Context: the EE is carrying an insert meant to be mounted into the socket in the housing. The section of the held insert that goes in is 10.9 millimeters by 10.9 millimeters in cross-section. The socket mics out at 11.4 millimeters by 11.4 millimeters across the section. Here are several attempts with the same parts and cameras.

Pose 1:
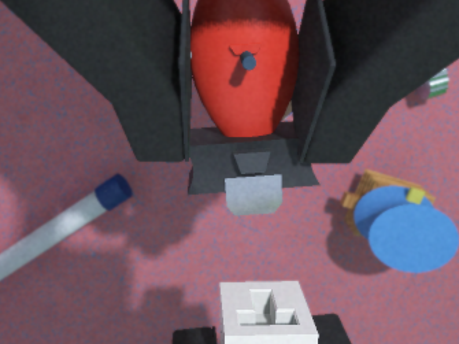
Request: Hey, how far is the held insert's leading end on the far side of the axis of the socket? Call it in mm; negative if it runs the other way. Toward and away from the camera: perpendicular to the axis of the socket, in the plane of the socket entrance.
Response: 4
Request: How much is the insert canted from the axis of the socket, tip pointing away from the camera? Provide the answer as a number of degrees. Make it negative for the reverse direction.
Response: 5
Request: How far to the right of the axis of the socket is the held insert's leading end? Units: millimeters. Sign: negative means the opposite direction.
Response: -3
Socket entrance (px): (264, 306)
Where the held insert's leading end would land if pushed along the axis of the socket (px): (251, 295)

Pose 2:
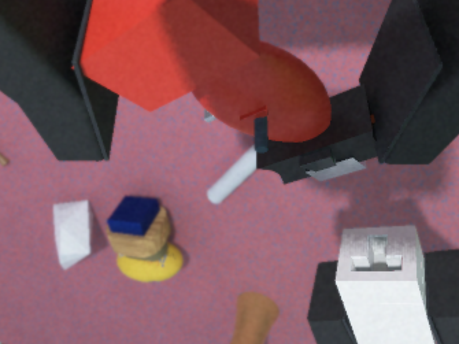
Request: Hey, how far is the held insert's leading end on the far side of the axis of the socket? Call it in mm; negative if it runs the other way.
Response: 0
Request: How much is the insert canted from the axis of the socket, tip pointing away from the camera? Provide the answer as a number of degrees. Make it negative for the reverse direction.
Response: 29
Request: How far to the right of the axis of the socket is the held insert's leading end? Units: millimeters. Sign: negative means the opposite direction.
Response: 0
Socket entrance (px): (376, 252)
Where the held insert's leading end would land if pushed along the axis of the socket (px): (375, 252)

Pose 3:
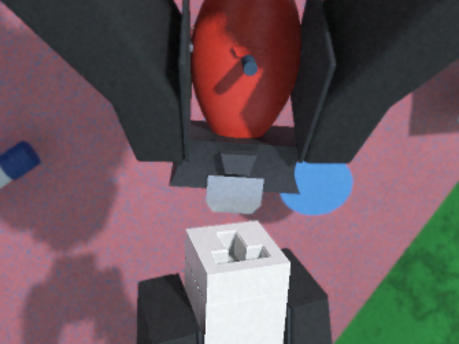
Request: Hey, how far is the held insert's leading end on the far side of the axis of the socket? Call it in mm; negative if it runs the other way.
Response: -1
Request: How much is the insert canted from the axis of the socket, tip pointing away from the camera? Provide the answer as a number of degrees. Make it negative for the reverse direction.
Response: 4
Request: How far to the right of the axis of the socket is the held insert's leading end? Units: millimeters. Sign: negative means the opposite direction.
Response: -1
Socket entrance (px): (235, 244)
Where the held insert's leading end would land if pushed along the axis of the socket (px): (228, 247)

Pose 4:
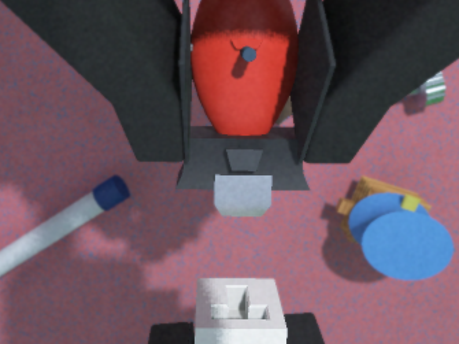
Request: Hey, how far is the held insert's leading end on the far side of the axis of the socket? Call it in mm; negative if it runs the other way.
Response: 0
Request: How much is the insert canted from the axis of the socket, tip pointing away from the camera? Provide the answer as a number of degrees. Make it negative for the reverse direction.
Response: 0
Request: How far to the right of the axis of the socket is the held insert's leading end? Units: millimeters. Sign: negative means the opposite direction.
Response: 0
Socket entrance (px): (238, 301)
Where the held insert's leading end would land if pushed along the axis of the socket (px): (238, 301)
